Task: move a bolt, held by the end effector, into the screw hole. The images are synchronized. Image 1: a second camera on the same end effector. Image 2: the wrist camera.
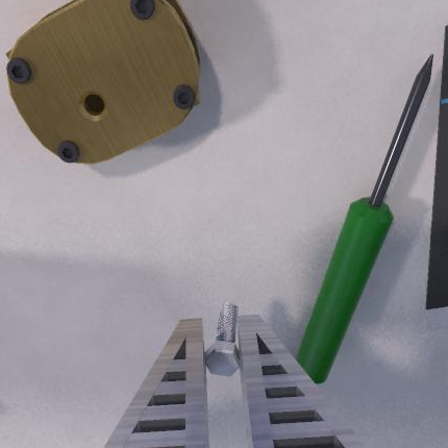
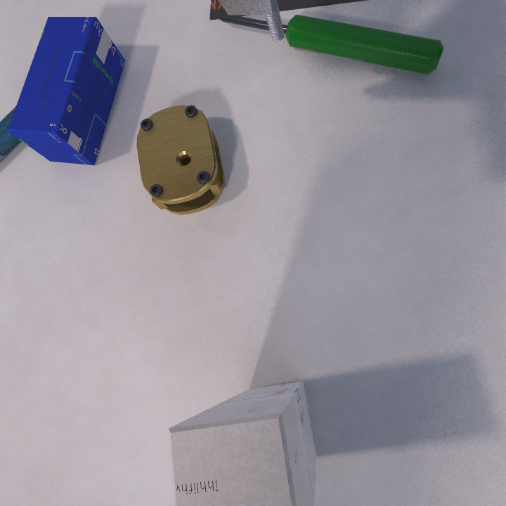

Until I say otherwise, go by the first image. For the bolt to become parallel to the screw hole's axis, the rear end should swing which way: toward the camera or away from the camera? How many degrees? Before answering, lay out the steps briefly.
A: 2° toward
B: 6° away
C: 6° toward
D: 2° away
Tip at (229, 309)
10 mm back along its center line: (226, 336)
If it were straight, that would be at (230, 338)
The difference has a component of 1.5 px toward the camera
At about 3.99 px/mm, that's 1.5 / 3.99 = 0.4 mm
Its rear end leans asin(0.4 / 10) = 2° that way, so its tip points away from the camera
=> D
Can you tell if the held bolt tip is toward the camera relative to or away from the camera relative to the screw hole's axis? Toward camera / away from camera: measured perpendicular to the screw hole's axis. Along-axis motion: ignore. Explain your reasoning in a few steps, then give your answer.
The first image: tip at (229, 309), screw hole at (93, 106)
The second image: tip at (278, 36), screw hole at (184, 158)
Let g be the gap along the axis, d the offset away from the first image's camera, and s the offset to the right in the first image
s ≈ 35.1 mm
In the first image it looks 19.7 mm out along the axis: 0.34 g + 0.87 d - 0.37 s = 19.7
In the second image it looks 13.0 mm out along the axis: 0.57 g - 0.69 d + 0.44 s = 13.0
Solving: g = 28.0 mm, d = 26.6 mm
=> Away
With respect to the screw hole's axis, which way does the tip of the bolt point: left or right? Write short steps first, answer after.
Tip at (229, 309)
10 mm back along its center line: (226, 336)
If it were straight, that would be at (230, 338)
The difference has a component of 5.2 px left
At about 4.94 px/mm, that's 5.2 / 4.94 = 1.1 mm
Its rear end leans asin(1.1 / 10) = 6° that way, so its tip points right
=> Right
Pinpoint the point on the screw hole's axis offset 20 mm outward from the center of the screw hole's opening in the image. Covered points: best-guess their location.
(76, 139)
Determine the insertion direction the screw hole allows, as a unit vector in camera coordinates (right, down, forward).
[-0.01, -0.64, 0.77]
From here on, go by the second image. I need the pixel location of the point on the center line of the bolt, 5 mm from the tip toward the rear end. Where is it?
(274, 24)
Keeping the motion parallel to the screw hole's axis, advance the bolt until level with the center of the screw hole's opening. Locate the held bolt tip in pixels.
(286, 97)
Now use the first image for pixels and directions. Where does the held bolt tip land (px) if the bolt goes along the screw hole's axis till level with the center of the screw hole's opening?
(227, 244)
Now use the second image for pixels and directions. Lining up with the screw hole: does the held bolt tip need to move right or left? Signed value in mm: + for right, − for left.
-43.4
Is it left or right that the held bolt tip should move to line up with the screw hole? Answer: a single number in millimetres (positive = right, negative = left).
-43.4
